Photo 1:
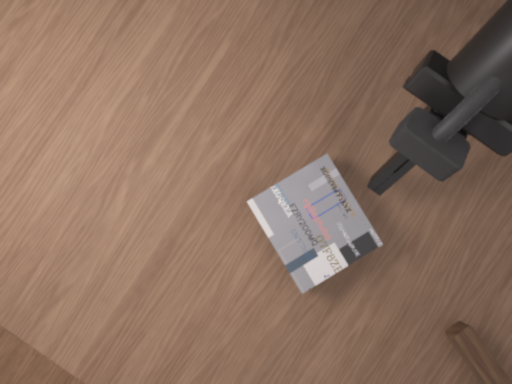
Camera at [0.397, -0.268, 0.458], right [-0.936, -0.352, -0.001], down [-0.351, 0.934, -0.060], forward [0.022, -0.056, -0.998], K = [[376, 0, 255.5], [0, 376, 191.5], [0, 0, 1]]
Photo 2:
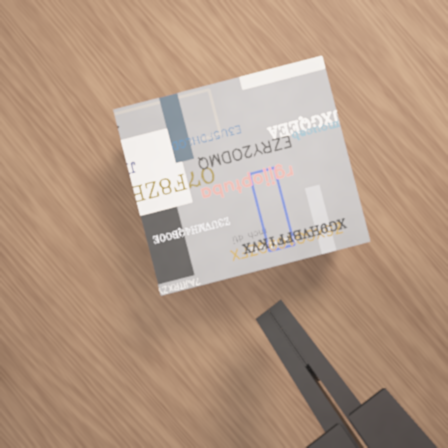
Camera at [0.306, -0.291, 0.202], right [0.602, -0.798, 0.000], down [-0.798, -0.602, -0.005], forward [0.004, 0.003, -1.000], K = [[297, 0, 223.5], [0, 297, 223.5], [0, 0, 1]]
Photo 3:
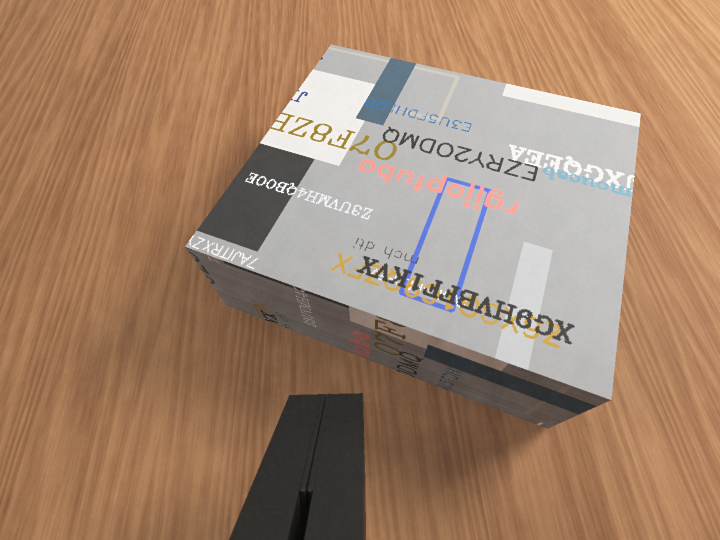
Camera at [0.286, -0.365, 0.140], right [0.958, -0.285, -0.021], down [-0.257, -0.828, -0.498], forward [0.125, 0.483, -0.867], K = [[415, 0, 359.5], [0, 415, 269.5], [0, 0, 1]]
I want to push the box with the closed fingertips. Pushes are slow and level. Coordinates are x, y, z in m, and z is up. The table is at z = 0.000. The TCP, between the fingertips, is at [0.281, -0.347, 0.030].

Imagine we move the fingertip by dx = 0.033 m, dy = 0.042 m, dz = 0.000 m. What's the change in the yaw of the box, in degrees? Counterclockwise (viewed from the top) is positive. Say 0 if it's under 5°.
0

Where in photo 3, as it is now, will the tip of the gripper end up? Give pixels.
[397, 263]
